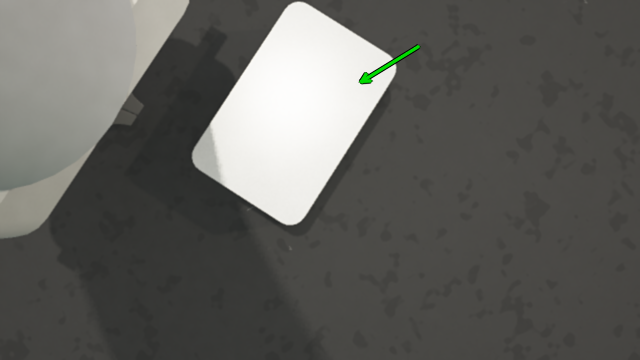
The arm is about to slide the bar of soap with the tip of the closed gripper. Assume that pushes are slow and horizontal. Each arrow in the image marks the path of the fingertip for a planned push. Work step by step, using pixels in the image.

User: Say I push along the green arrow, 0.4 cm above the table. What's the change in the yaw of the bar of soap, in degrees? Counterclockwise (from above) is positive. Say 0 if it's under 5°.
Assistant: Center of mass: (296, 117)
Path: (418, 46) to (361, 81)
The line of the push goes through the center of mass.
That leaves almost no lever to turn it.
Answer: 0
